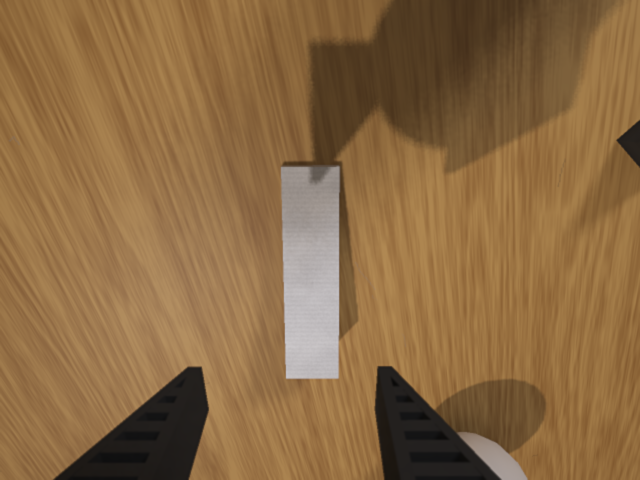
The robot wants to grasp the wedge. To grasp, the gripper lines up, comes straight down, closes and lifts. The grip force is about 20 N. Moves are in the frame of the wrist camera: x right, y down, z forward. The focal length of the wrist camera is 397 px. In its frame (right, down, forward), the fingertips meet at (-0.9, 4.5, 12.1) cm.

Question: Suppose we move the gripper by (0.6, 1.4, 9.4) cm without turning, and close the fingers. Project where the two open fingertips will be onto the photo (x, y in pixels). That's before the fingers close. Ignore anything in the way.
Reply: (267, 349) and (362, 349)

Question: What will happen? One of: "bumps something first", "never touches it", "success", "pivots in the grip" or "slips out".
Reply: success
